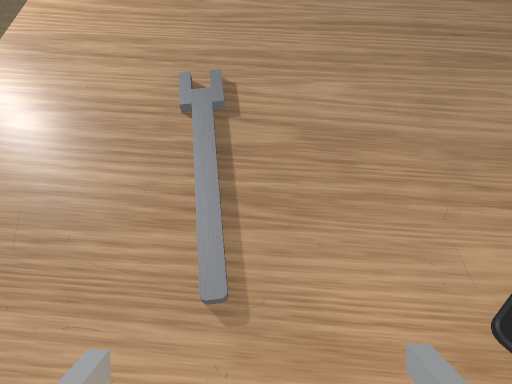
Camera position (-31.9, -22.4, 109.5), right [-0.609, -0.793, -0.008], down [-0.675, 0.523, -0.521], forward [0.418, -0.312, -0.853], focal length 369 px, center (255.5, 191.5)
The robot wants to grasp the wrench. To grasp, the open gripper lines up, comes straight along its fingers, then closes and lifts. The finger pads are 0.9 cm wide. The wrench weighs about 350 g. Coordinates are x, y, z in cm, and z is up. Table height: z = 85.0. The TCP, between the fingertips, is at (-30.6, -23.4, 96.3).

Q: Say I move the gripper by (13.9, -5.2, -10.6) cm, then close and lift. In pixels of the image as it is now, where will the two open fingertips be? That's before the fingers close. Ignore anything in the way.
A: (140, 178) and (264, 176)

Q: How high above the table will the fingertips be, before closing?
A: 0.7 cm

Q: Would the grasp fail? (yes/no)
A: no
